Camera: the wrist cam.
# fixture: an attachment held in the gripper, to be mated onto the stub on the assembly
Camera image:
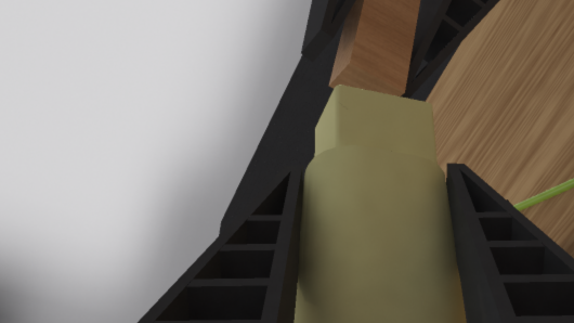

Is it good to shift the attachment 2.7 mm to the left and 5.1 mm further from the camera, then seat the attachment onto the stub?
Not yet. Swing the attachment's rear end 10° to the left, pivoting on its leading end. Roll it 12° clockwise, as seen from its rear end. Then make that move, and slide it straight on.

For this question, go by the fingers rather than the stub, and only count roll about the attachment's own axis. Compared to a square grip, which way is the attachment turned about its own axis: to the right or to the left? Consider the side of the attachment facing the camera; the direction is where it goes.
Right

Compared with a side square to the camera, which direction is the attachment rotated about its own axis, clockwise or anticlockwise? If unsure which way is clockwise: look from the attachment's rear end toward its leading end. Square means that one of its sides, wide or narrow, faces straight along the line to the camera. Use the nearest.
Clockwise

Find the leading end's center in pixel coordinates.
[373, 116]

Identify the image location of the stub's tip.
[366, 89]

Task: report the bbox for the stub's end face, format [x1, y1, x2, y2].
[328, 62, 404, 113]

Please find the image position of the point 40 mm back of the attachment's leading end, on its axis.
[378, 278]

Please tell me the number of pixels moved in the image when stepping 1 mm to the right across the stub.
4.3

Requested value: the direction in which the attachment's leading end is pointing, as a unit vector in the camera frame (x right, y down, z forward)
[-0.01, -0.78, 0.63]

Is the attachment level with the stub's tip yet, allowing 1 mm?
No

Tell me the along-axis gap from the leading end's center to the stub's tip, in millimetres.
12.3 mm

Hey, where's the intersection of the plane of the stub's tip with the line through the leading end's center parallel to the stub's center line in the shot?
[380, 76]
